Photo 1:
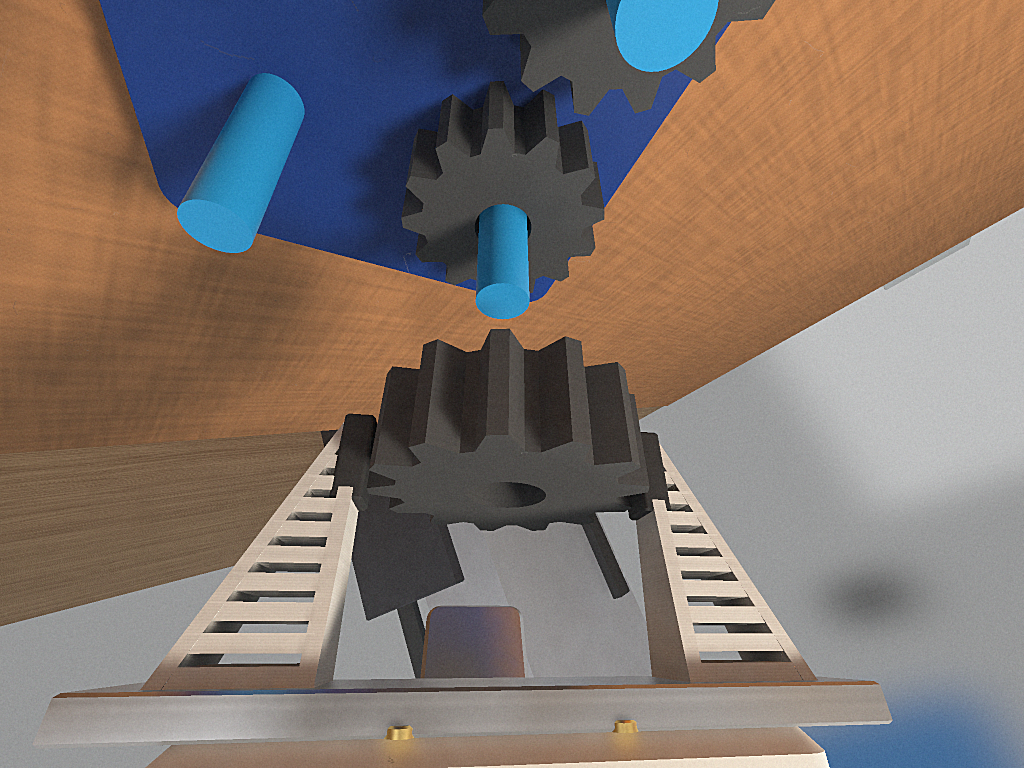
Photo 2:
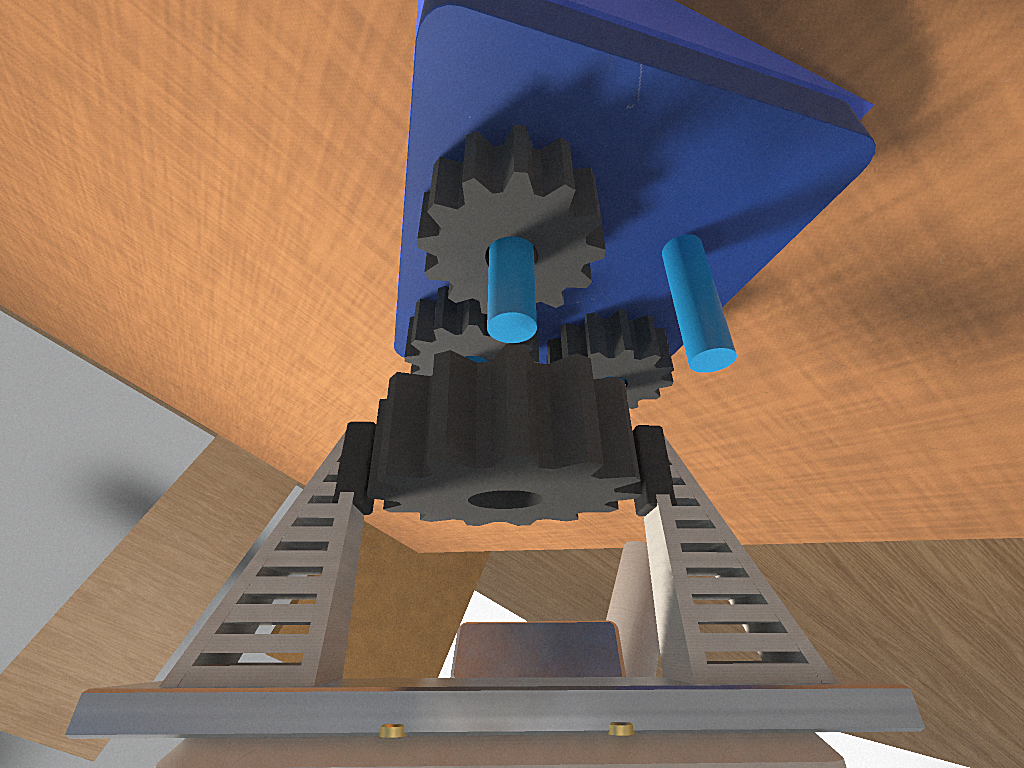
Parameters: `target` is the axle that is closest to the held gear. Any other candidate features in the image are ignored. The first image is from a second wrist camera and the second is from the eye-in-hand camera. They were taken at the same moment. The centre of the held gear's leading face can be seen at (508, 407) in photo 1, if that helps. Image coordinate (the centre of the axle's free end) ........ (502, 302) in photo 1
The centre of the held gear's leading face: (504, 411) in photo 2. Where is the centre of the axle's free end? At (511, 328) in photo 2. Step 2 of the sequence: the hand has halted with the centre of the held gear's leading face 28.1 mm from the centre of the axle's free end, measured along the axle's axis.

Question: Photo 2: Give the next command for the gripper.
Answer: Tilt the held gear's tail end 2° closer to the camera, pivoting on its leading end. Shift the held gear 1.9 mm right and 4.5 mm farther from the camera. Then guide it straight on.
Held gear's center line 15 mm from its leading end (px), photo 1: (507, 467)
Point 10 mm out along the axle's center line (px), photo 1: (502, 333)
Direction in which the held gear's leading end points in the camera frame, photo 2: [-0.02, -0.88, 0.47]
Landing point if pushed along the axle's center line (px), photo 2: (504, 318)
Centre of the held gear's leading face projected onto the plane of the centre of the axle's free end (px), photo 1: (508, 313)

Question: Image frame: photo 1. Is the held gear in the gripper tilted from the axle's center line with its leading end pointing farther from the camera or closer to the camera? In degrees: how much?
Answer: 2° farther

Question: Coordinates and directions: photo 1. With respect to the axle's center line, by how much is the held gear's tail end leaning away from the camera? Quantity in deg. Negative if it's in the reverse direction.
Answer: -2

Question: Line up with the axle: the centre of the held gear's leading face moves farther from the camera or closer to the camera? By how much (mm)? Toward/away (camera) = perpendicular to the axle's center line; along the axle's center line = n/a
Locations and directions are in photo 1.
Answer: 4.7 mm closer

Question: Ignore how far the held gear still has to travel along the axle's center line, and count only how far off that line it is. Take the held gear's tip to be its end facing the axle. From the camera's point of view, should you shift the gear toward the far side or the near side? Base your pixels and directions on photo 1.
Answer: The near side
